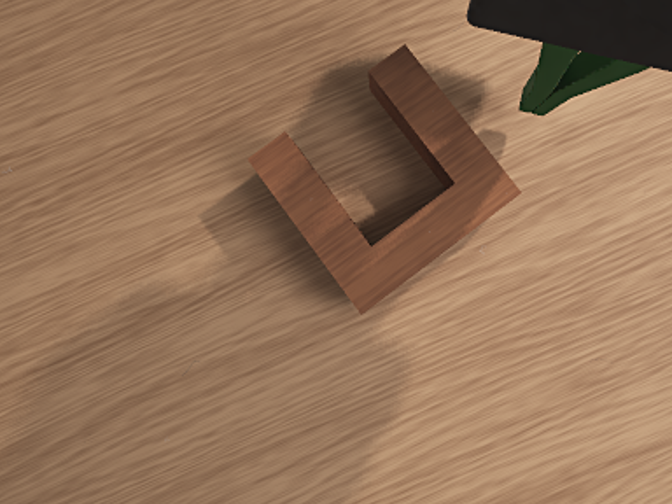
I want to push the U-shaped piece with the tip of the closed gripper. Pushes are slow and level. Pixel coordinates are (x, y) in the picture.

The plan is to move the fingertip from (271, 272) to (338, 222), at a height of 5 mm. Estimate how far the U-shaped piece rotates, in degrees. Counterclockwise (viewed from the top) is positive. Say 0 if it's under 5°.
0
